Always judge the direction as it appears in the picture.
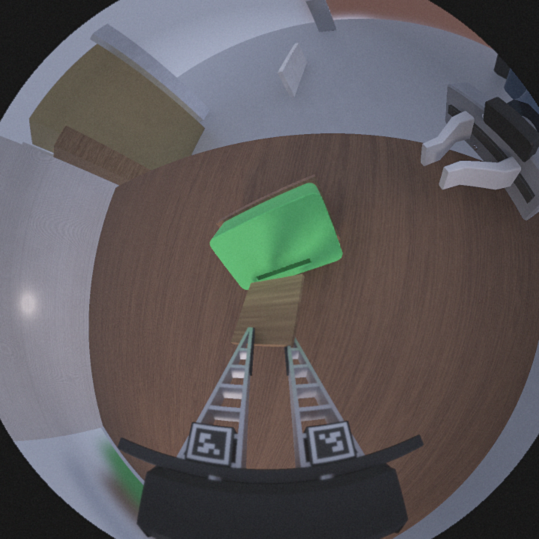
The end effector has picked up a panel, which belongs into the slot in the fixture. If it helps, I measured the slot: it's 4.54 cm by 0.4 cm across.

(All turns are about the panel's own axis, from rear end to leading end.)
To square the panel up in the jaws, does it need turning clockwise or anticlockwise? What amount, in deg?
30° clockwise
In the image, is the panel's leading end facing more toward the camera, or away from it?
away
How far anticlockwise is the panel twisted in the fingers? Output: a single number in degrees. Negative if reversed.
30
